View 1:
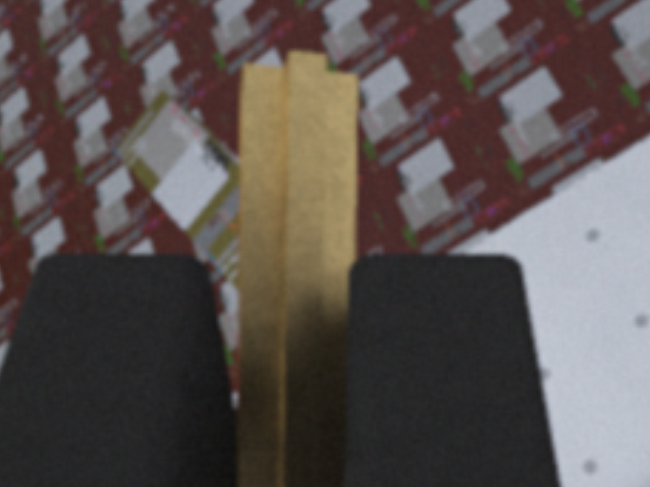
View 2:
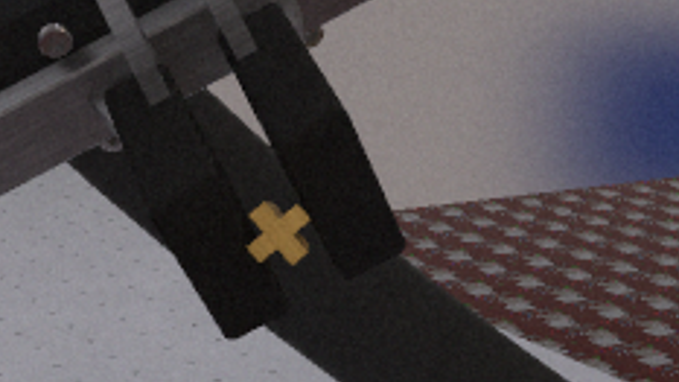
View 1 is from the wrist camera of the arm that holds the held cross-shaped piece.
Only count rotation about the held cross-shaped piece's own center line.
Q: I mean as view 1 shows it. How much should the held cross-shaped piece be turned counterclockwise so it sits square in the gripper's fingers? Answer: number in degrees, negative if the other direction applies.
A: +13

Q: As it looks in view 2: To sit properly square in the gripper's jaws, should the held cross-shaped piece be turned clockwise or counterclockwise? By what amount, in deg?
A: clockwise, 13°
